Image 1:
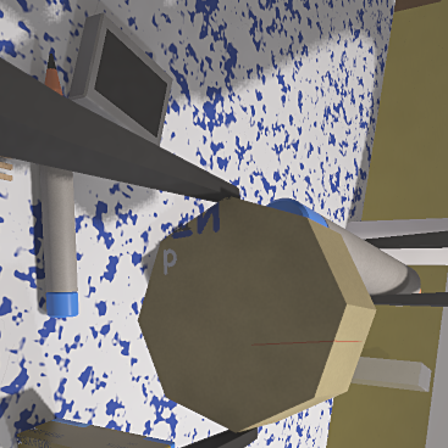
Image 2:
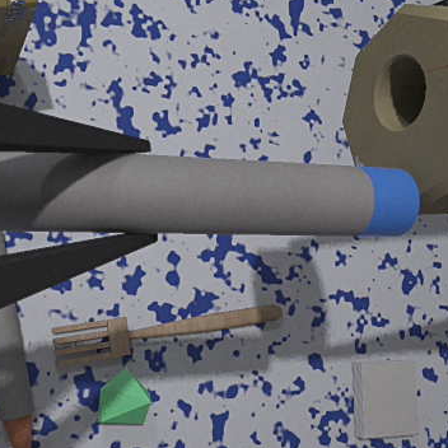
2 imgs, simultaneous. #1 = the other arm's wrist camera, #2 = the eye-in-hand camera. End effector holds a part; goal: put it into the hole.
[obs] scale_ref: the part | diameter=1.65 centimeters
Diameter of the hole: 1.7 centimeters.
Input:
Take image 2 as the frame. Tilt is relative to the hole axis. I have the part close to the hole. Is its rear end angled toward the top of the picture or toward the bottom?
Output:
Top
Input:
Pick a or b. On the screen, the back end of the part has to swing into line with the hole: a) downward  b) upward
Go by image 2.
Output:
a
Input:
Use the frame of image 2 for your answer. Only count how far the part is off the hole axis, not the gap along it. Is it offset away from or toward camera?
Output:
Toward
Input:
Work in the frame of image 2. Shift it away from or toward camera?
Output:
Away
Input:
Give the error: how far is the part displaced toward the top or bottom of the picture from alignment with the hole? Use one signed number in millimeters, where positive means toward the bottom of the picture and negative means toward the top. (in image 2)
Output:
+26.4 mm
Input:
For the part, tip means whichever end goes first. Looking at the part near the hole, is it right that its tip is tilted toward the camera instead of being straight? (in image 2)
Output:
No
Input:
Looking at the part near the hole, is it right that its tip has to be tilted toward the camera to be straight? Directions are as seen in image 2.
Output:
Yes
